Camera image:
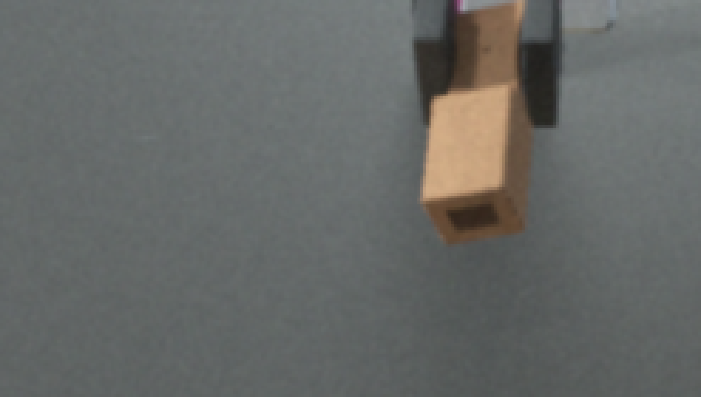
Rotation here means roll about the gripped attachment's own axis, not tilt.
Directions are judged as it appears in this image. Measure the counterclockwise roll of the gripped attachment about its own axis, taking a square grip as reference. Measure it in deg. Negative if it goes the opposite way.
16
